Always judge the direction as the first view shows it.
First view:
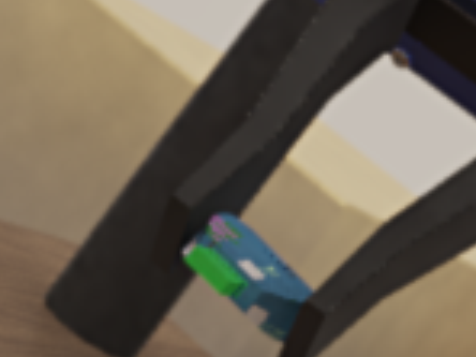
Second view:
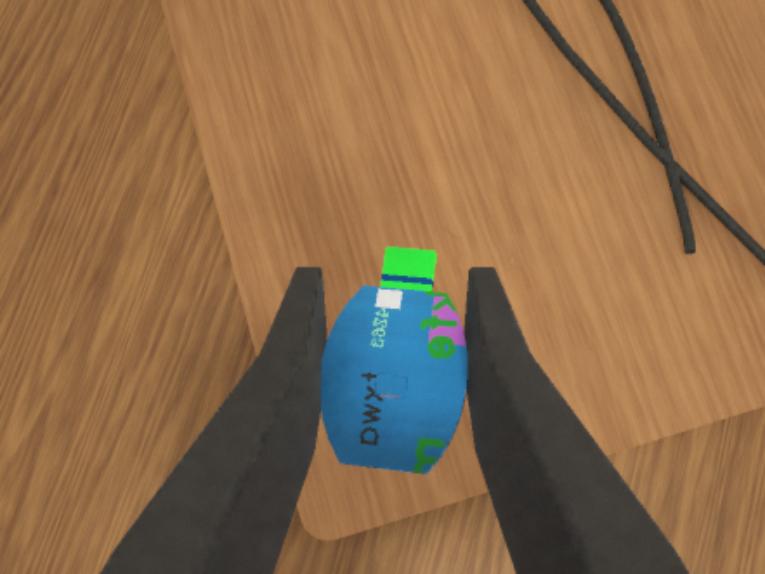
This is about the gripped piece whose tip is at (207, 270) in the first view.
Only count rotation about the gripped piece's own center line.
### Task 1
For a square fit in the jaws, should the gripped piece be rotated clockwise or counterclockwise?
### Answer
counterclockwise
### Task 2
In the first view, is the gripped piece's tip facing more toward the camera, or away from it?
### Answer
toward
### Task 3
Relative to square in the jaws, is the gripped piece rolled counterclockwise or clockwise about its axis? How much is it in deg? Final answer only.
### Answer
clockwise, 5.4°
